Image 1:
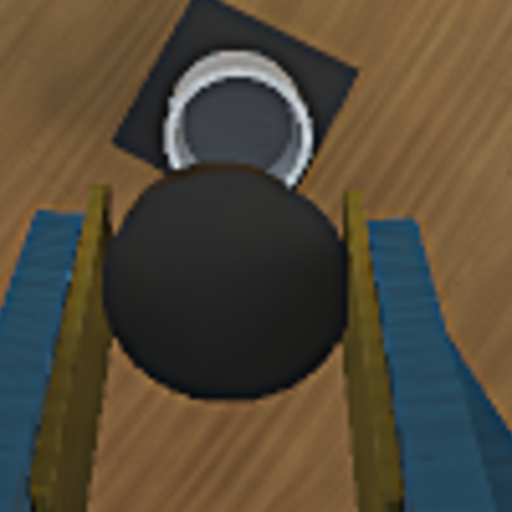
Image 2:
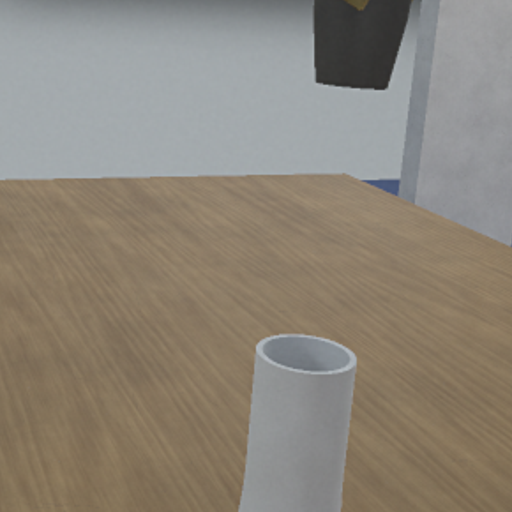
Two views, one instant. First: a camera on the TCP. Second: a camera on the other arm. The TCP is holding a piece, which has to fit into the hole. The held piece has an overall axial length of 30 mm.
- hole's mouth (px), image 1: (238, 137)
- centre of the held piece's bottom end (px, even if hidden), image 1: (214, 233)
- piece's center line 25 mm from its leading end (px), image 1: (225, 279)
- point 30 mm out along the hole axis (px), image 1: (240, 154)
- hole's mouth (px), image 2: (305, 353)
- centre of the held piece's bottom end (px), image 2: (350, 85)
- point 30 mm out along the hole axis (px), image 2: (318, 231)
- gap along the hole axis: 64.5 mm
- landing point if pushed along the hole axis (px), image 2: (321, 364)
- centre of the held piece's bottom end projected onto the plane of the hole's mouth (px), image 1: (219, 171)
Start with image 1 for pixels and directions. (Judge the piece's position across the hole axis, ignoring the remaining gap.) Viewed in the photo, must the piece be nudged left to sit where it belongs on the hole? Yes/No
No
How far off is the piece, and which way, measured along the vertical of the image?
5.7 mm toward the bottom
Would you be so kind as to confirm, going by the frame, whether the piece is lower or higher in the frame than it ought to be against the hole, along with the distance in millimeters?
Lower, 5.7 mm
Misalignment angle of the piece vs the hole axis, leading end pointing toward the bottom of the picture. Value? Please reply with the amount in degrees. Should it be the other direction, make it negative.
0
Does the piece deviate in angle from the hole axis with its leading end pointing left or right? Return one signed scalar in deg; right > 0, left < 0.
-3
